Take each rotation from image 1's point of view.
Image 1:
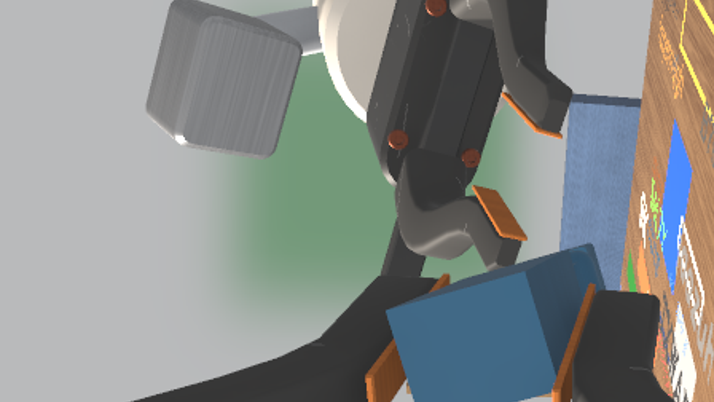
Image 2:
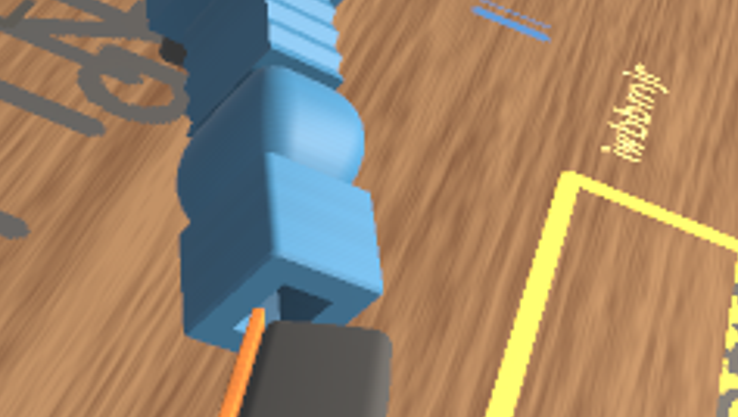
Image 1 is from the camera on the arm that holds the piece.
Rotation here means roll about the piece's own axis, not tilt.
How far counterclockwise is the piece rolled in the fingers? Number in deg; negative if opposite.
+19.5

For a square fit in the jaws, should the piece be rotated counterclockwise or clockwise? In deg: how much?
clockwise, 19.5°
